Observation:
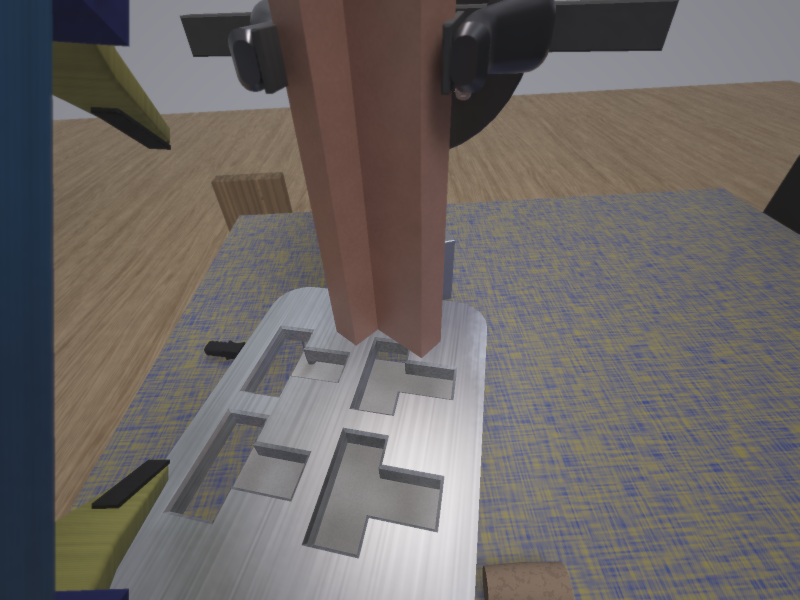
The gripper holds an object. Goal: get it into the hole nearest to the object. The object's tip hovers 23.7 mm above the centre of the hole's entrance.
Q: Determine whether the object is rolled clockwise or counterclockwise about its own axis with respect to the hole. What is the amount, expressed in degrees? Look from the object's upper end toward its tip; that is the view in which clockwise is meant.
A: clockwise, 31.4°
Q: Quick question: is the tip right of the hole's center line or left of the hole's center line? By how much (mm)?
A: left, 2.9 mm
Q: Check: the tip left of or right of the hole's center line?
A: left
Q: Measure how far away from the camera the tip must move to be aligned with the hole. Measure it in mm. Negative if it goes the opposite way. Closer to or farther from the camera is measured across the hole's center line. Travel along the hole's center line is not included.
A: -1.3
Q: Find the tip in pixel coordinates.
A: (397, 328)
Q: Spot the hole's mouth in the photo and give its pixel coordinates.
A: (408, 376)
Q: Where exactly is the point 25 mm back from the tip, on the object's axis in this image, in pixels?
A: (394, 266)
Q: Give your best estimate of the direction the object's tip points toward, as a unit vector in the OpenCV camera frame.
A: [0.04, 0.76, 0.65]
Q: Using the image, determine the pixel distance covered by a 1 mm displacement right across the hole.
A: 2.7
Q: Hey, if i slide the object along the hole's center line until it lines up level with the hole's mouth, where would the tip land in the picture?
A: (400, 373)
